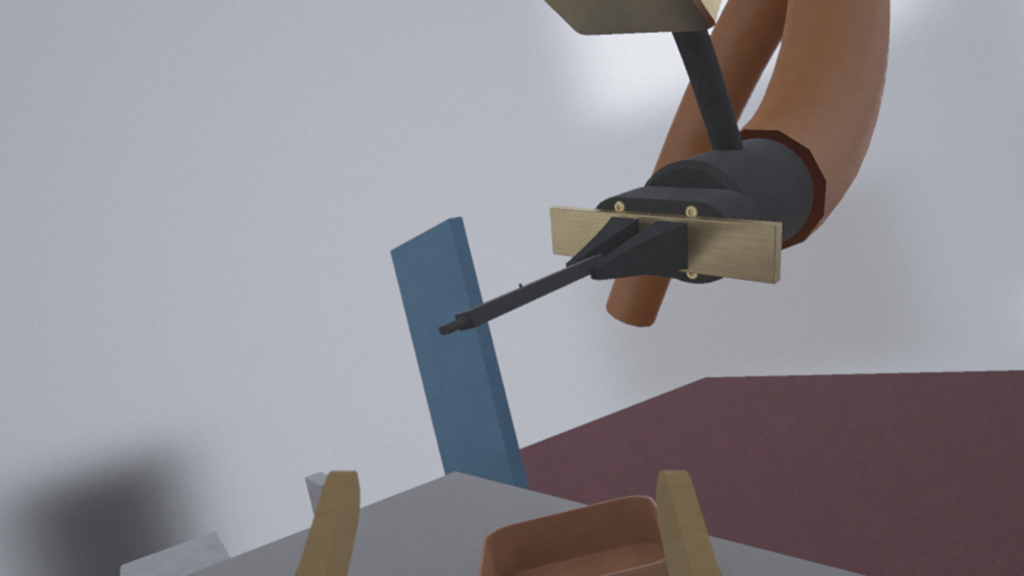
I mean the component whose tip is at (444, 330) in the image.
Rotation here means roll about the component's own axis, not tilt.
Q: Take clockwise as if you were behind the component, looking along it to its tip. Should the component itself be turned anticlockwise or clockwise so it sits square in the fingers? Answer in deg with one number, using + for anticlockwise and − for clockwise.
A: +21
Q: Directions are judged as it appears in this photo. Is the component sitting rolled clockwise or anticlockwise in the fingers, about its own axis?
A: Anticlockwise
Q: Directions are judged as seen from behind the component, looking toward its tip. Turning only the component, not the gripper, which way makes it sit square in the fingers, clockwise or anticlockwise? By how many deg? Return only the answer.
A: 21 degrees anticlockwise
